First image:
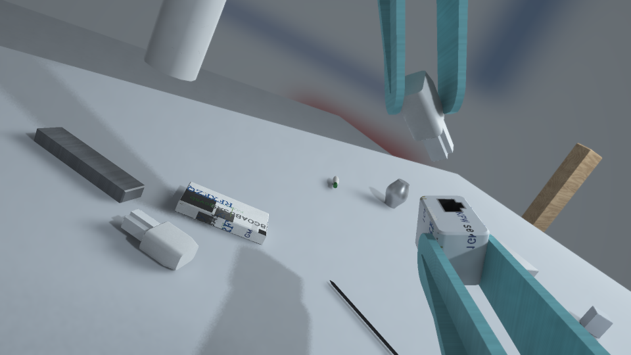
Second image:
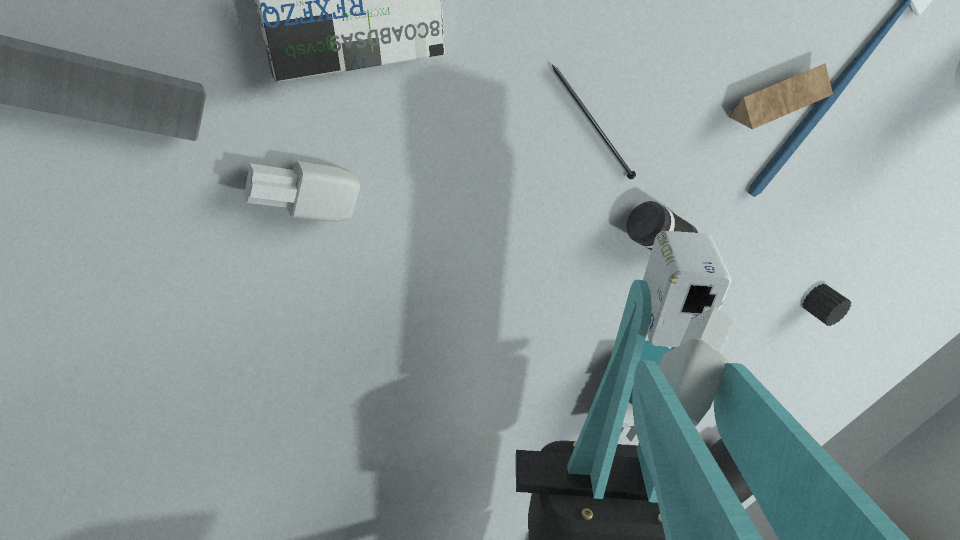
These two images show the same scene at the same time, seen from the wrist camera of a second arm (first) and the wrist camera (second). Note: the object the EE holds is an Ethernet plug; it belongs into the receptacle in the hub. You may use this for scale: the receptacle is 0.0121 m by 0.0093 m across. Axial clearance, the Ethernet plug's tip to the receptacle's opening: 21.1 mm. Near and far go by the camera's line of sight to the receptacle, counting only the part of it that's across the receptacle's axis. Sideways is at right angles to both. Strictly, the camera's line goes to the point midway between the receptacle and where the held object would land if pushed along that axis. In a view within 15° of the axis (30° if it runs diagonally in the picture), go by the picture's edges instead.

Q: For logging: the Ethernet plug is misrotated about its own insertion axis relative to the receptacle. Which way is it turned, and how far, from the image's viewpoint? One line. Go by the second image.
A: clockwise 21 degrees
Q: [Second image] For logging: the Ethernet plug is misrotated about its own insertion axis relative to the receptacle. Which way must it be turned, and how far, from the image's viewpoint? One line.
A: counterclockwise 21 degrees
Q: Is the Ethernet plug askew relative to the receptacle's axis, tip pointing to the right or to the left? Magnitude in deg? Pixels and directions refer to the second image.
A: right, 32°
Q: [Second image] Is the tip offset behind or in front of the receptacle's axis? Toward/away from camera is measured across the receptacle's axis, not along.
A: in front
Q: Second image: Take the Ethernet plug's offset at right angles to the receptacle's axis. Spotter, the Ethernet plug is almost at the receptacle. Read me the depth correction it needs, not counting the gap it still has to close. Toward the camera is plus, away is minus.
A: -10.7 mm
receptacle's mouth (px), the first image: (449, 205)
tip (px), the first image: (440, 151)
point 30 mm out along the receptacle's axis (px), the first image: (458, 139)
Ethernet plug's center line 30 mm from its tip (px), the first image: (417, 97)
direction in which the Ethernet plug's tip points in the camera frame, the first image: [0.48, 0.68, 0.55]
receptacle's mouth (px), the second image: (696, 299)
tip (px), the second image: (711, 318)
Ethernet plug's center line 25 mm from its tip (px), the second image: (683, 384)
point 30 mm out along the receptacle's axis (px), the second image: (721, 365)
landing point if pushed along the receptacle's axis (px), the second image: (694, 274)
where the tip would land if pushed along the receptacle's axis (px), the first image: (435, 195)
